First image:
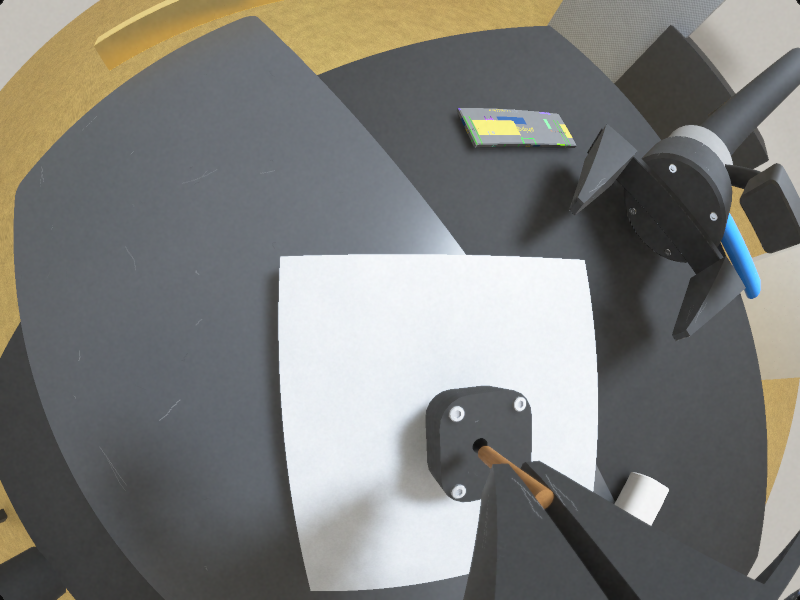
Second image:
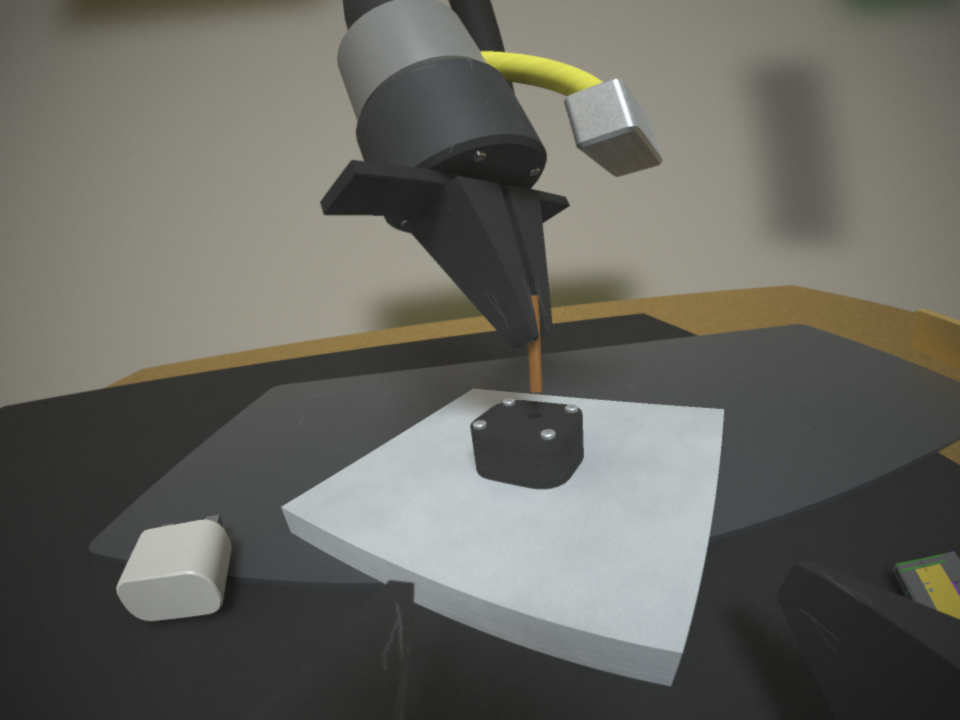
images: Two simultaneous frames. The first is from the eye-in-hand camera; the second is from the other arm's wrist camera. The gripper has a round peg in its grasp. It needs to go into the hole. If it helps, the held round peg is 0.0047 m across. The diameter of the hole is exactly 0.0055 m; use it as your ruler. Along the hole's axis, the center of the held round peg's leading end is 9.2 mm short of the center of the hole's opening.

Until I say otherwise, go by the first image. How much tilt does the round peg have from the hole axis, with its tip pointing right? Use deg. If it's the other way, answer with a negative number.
5
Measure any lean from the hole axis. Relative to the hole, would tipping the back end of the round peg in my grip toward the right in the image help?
Yes
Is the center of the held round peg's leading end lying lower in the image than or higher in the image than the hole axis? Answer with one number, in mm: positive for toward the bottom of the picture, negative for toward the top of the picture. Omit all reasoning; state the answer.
-1
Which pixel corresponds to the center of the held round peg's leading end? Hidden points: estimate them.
[485, 453]
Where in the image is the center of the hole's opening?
[480, 445]
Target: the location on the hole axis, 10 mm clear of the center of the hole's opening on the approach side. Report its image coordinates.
[493, 454]
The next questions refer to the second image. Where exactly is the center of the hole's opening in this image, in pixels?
[533, 415]
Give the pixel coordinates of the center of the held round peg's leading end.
[536, 390]
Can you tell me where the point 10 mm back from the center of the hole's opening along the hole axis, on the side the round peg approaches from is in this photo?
[531, 390]
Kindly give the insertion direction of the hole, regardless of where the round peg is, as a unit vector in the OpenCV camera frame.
[0.12, 0.96, 0.26]
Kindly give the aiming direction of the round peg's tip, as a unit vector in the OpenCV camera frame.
[0.07, 0.98, 0.20]
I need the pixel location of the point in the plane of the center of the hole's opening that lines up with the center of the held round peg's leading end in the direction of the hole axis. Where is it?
[537, 413]
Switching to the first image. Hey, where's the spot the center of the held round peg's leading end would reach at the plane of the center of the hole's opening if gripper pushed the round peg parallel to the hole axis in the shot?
[473, 445]
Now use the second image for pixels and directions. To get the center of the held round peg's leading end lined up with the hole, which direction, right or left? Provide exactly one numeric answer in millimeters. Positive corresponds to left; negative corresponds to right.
2
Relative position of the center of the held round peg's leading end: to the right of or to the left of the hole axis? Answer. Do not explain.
right
